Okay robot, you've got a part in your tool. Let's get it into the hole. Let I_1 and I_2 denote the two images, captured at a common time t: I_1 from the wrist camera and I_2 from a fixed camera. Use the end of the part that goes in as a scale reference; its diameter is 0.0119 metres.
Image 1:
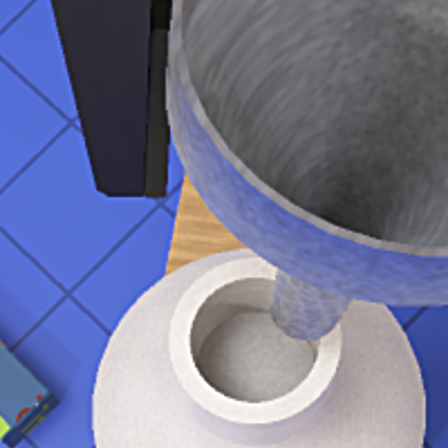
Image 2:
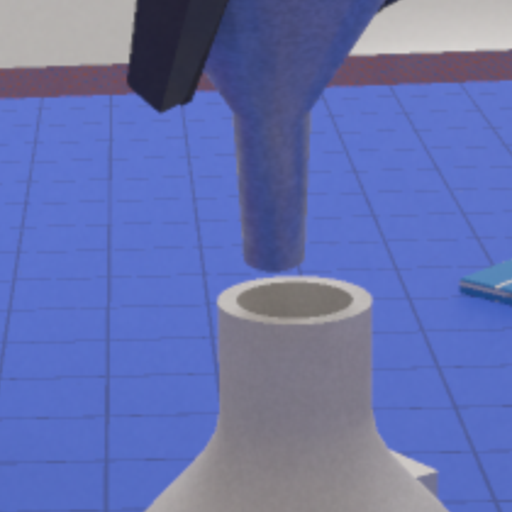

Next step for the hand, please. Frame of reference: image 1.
Swing the part's top 7.2° left and 7.1° closer to the camera, pivoting on its leading end. Shift the part 6.7 mm left. Then push it straight in.
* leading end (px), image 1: (304, 308)
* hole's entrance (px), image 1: (254, 339)
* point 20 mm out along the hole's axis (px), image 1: (253, 298)
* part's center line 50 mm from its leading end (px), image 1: (393, 101)
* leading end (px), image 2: (274, 257)
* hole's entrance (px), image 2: (294, 299)
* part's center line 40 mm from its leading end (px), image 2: (270, 17)
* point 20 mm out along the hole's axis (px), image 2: (293, 179)
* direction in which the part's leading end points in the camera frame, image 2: [0.07, 0.90, 0.44]
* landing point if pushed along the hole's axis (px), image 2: (274, 312)
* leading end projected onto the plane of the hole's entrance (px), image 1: (302, 326)
